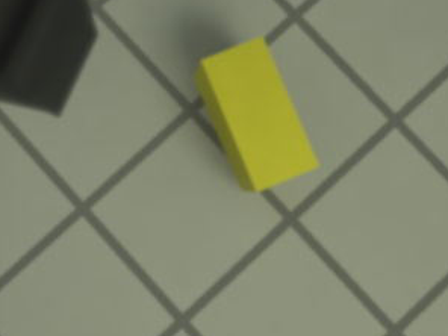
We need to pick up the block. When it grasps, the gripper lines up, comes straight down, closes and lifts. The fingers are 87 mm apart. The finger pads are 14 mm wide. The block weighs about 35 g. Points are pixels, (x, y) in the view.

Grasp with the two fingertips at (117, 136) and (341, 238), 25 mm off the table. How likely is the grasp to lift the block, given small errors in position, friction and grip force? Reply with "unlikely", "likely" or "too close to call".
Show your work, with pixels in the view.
Way in: clear.
The fingers overlap it by 8 mm from their tips.
They meet a corner or a slope.
That's too steep for friction to hold.
Answer: unlikely
